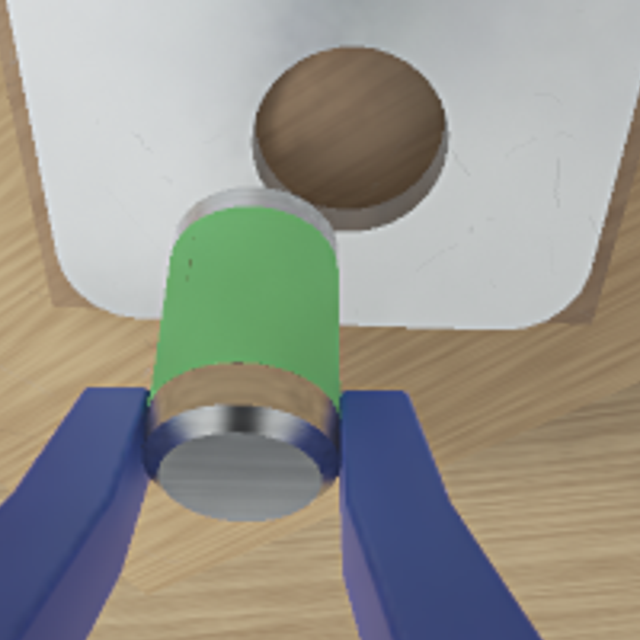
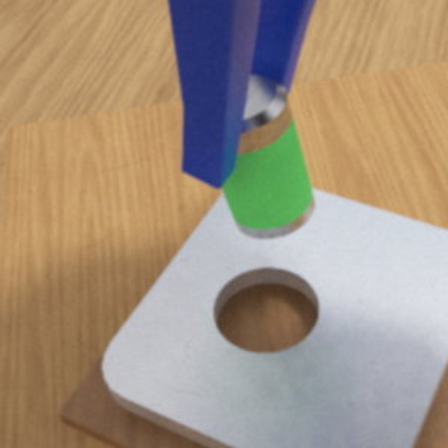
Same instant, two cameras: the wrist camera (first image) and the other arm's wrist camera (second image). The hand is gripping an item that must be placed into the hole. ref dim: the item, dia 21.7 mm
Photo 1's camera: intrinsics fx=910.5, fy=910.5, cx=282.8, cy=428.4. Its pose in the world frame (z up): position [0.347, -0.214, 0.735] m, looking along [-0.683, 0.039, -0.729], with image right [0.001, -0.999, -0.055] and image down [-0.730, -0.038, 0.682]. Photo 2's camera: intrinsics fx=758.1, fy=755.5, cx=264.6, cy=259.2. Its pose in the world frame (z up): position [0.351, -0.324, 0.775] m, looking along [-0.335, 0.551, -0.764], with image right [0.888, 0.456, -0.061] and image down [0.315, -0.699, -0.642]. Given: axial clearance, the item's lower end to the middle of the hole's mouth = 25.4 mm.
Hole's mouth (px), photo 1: (349, 146)
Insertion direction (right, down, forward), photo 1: [0.05, -0.68, 0.73]
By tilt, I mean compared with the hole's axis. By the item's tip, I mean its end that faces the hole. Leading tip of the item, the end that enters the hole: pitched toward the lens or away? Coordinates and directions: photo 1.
Toward the lens
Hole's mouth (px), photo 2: (266, 308)
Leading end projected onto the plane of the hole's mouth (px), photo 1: (268, 154)
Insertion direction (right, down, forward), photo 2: [0.06, 0.64, 0.76]
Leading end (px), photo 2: (276, 215)
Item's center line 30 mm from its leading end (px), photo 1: (243, 425)
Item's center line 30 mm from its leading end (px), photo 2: (247, 123)
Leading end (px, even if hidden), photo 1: (256, 242)
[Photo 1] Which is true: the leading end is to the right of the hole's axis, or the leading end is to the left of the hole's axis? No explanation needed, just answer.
Left
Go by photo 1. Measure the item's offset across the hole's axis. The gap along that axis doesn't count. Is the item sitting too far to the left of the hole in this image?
Yes
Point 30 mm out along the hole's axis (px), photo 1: (349, 254)
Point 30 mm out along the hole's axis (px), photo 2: (258, 236)
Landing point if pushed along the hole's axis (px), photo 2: (280, 275)
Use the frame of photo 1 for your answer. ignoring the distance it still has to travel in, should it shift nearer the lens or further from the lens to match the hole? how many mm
nearer the lens, 2.2 mm
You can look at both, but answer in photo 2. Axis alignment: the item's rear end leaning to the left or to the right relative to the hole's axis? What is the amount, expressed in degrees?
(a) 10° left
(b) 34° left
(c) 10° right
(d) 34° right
a
